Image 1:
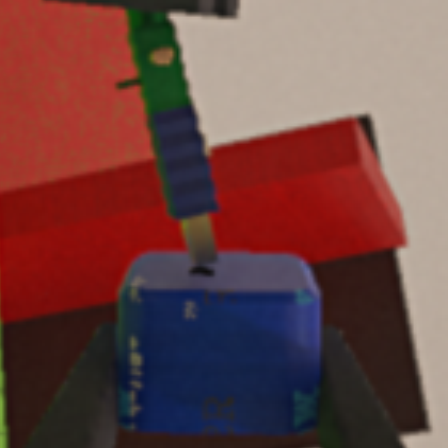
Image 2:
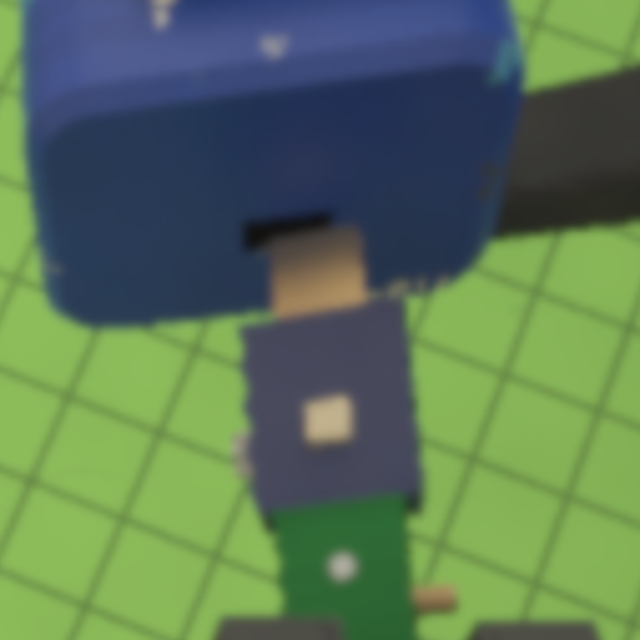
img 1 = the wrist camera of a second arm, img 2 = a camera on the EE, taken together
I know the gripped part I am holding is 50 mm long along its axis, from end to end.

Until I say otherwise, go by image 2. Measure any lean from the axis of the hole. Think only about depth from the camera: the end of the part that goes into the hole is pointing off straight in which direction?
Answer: Toward the camera
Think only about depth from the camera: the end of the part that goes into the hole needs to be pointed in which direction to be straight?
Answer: Away from the camera
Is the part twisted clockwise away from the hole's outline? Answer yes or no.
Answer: No
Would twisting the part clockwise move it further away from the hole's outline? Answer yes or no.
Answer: No
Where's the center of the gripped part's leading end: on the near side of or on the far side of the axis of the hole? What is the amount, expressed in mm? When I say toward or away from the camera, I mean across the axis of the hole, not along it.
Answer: near side, 0.1 mm
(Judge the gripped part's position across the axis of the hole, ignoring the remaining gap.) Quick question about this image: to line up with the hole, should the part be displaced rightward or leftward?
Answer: It should be displaced leftward.
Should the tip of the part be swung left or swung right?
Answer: It should be swung left.
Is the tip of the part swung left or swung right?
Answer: It's swung right.
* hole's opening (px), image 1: (202,271)
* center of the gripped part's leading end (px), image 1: (204,262)
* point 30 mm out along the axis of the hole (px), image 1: (205,26)
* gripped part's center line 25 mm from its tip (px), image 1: (157,61)
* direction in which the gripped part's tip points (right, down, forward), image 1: [0.23, 0.97, 0.03]
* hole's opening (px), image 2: (287,231)
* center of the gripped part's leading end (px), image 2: (314,241)
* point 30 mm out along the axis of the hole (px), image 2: (334,622)
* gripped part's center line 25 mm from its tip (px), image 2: (348,603)
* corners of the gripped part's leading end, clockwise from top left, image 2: (269,240), (357,223), (360,242), (274,259)
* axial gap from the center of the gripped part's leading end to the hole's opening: 1.4 mm
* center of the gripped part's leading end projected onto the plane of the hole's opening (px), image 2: (312,225)
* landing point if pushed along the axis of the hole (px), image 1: (204,273)
